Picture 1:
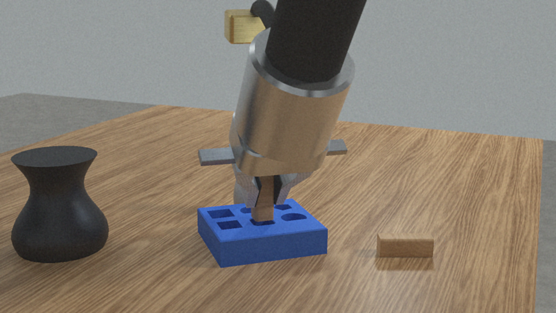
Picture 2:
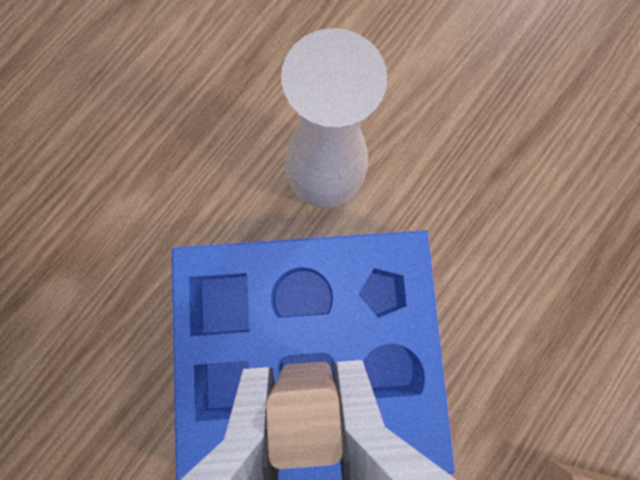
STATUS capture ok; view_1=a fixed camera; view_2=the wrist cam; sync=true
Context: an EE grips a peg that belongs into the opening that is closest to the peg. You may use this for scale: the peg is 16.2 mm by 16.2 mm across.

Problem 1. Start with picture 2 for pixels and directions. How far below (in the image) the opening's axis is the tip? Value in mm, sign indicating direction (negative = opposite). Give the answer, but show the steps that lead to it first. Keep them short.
Tip at x=306, y=388, opening at x=307, y=384
Gap along the axis ≈ 3.4 mm
Pushed straight in, it lands at x=307, y=386
Its miss has a component of 2.5 px down in the image
Scale that way ≈ 3.1 px/mm
Offset = 2.5 / 3.1 = 0.8 mm
=> 0.8
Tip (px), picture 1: x=262, y=217
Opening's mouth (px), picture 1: x=262, y=221
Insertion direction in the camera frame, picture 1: [-0.01, 0.97, 0.26]
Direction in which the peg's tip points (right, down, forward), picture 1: [-0.01, 0.97, 0.26]
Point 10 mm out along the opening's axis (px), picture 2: x=307, y=390
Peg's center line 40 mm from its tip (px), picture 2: x=304, y=423
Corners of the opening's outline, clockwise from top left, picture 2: x=278, y=357, x=332, y=353, x=337, y=410, x=281, y=415
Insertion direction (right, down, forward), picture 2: [-0.02, 0.15, 0.99]
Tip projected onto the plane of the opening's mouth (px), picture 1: x=262, y=221
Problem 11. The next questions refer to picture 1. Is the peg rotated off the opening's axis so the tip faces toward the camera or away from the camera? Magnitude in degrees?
0°
